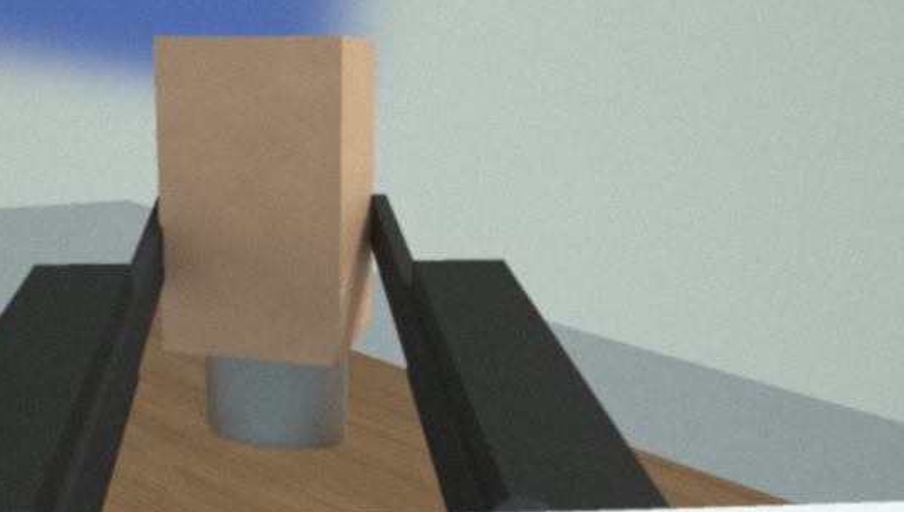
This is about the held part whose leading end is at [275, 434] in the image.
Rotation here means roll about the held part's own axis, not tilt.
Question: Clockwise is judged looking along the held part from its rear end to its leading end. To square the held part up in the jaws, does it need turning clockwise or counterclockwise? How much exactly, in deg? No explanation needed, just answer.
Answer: 17 degrees counterclockwise
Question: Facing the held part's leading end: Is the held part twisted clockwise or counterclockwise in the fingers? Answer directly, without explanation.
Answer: Counterclockwise
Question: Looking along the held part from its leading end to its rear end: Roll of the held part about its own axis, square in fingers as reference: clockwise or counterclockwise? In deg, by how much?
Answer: 17 degrees counterclockwise
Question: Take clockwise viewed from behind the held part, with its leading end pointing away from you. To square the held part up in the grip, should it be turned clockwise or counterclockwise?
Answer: Counterclockwise
